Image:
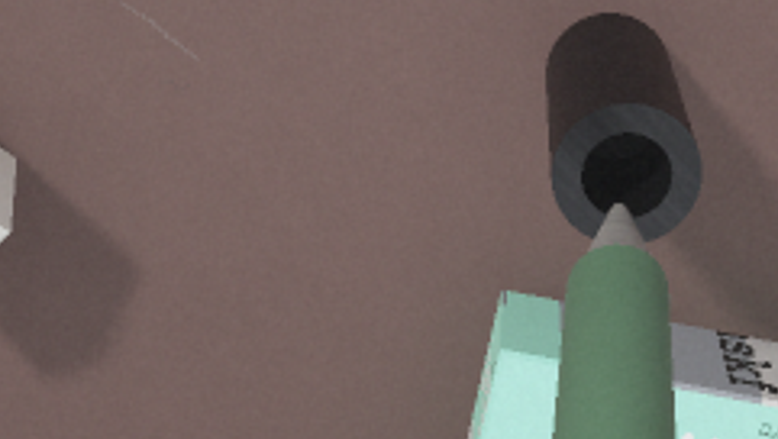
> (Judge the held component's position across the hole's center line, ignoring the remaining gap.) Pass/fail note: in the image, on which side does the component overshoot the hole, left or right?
Left
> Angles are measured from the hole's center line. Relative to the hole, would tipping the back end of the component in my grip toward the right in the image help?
Yes
